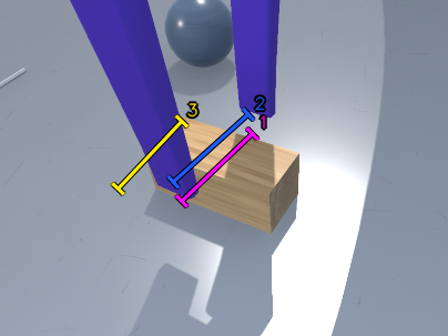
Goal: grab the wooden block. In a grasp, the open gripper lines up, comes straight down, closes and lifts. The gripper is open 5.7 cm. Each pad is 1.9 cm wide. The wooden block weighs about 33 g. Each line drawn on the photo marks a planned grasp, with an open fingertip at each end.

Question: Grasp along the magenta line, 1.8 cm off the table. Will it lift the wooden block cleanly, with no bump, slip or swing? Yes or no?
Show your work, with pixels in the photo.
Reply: Open fingertips: [181, 201] and [252, 133]
Way in: clear.
The fingers overlap it by 0.9 cm from their tips.
Width at the pads: 3.1 cm
Once gripped, the pads press on it head-on.
Weight: about 33 g
Center of mass: [223, 171], 0.1 cm horizontally from the middle of where it's gripped
The pads can hold that.
Answer: Yes
